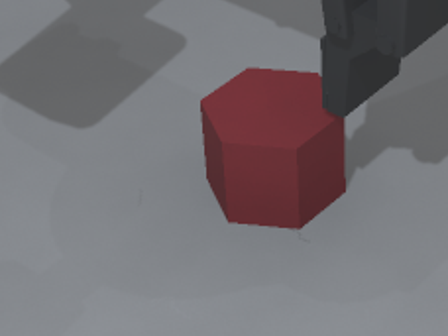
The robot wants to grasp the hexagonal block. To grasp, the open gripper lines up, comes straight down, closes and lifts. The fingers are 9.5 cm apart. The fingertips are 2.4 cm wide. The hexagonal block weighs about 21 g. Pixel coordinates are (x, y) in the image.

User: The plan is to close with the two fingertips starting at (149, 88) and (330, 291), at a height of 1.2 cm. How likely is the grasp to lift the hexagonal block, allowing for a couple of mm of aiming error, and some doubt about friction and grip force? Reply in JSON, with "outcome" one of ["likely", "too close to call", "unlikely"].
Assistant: {"outcome": "too close to call"}
